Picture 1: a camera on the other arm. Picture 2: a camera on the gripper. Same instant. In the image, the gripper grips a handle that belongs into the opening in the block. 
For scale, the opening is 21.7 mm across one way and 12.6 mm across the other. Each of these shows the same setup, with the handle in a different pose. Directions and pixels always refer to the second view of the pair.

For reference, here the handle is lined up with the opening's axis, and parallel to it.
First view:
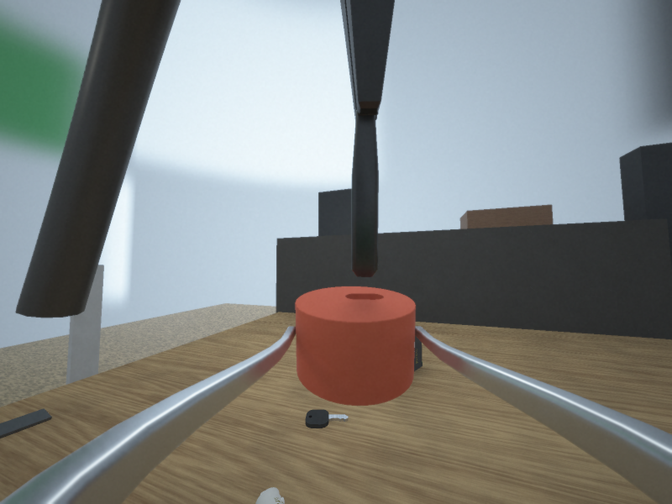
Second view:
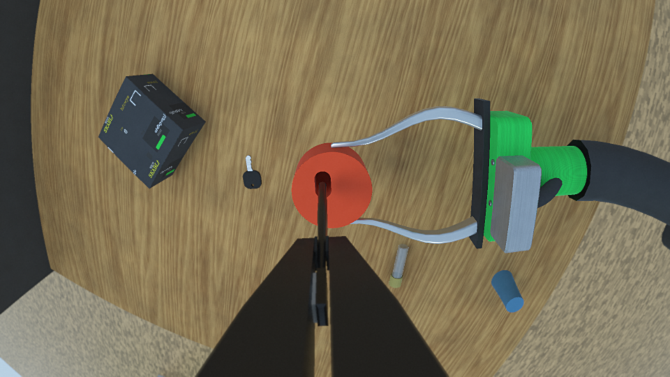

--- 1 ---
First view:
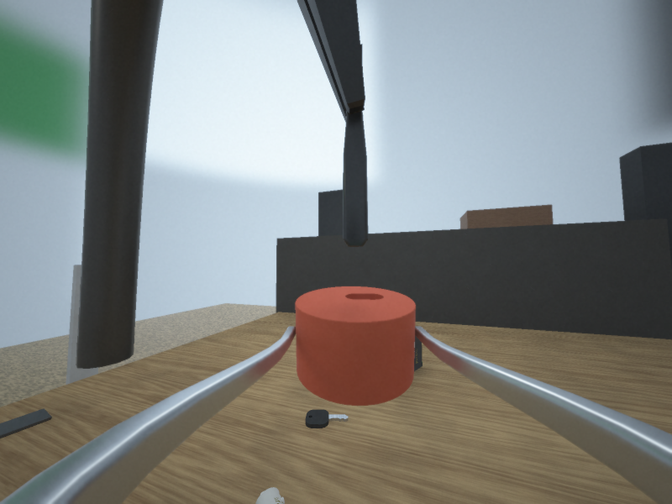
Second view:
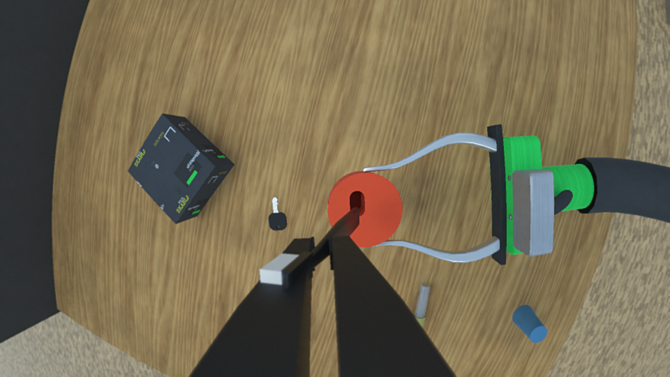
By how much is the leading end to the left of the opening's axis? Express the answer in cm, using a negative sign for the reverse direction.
0.28
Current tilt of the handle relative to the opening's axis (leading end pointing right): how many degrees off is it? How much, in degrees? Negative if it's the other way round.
15
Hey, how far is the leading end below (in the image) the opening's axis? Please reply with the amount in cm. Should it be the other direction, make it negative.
0.52
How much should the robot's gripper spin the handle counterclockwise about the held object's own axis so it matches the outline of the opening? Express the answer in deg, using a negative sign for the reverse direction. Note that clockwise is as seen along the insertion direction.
3
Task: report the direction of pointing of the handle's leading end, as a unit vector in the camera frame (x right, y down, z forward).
[0.24, -0.10, 0.97]

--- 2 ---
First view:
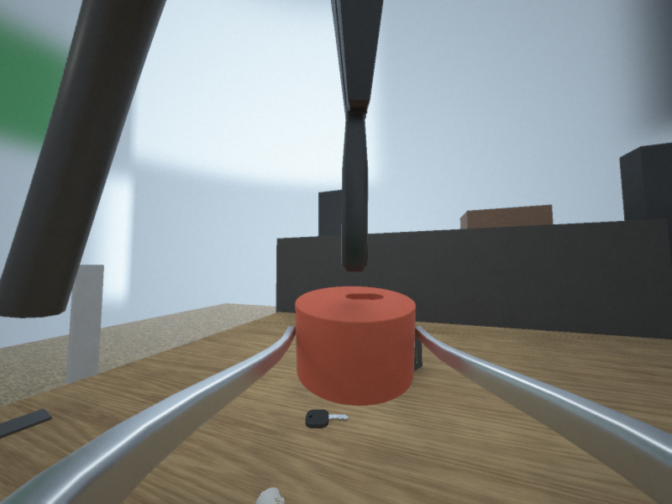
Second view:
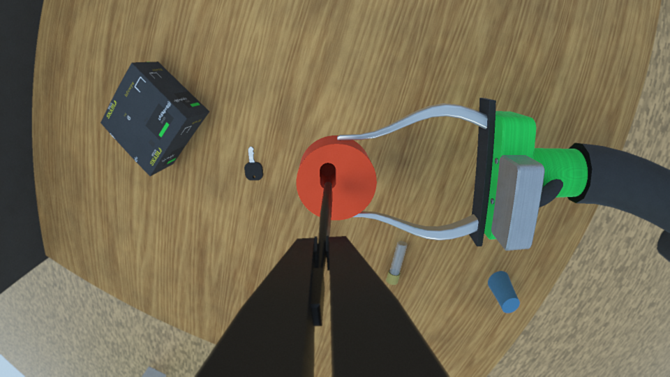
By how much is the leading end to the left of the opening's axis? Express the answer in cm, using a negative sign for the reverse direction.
-0.02
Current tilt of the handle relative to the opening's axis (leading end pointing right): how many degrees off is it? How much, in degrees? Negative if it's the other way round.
3
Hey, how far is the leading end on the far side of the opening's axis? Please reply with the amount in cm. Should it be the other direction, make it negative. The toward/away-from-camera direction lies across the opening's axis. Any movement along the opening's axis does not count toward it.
0.56
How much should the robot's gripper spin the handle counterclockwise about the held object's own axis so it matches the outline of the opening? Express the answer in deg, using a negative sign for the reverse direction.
-2
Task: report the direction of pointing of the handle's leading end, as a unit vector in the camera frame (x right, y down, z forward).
[0.02, -0.33, 0.94]
